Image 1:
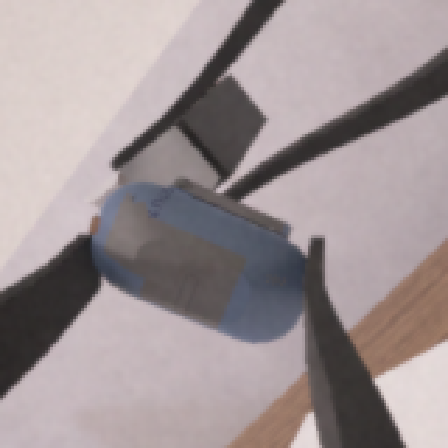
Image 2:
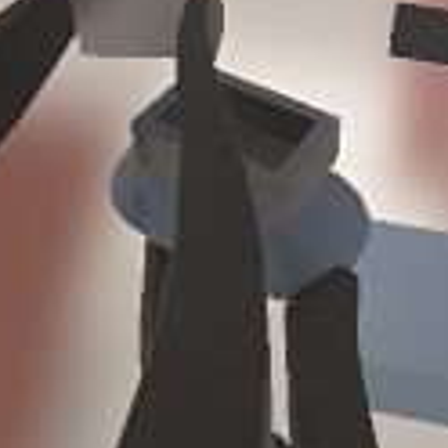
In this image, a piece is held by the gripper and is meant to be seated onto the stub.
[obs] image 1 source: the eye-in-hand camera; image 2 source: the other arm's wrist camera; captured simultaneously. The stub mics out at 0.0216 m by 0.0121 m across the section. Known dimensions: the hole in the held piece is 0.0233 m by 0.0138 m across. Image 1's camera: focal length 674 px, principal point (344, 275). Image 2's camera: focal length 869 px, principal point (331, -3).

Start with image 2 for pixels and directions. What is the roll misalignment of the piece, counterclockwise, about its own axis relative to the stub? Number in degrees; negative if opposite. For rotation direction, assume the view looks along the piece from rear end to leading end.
+28.2
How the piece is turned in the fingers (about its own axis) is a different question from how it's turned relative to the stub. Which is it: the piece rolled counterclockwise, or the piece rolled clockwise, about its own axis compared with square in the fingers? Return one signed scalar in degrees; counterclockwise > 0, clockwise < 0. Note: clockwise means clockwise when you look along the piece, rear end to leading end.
-23.9
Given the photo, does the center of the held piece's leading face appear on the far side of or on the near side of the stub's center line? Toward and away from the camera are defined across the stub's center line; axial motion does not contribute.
Near side
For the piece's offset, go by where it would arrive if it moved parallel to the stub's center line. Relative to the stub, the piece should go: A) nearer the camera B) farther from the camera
B
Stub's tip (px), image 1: (130, 220)
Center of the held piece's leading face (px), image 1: (222, 237)
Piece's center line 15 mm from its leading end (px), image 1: (207, 258)
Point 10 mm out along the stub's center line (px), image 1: (117, 234)
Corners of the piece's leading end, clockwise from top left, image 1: (178, 174), (294, 225), (263, 296), (151, 248)
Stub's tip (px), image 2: (151, 43)
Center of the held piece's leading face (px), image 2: (236, 120)
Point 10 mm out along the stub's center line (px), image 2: (157, 86)
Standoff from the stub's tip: 3.7 mm
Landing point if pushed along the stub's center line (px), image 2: (235, 103)
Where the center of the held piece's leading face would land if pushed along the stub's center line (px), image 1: (224, 232)
